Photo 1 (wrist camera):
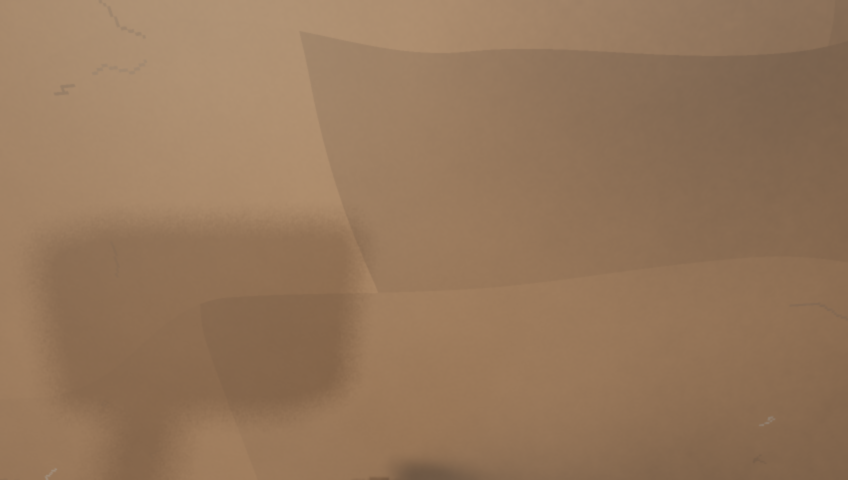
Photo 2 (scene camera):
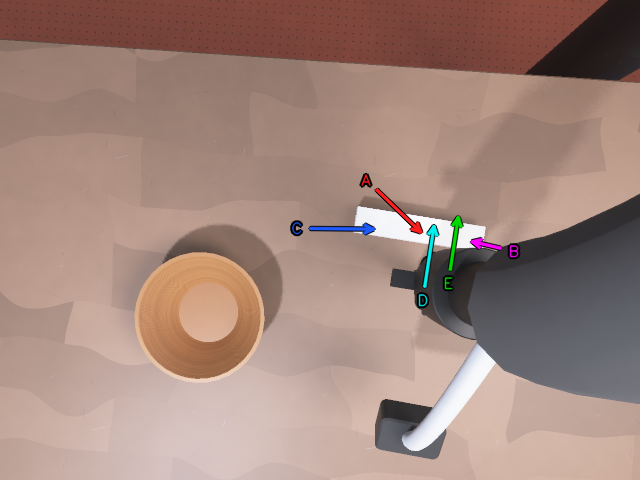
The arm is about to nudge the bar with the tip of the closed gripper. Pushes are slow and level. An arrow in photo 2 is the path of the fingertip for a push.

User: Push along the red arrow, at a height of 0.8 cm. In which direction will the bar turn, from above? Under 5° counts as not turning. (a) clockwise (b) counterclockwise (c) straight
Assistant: b
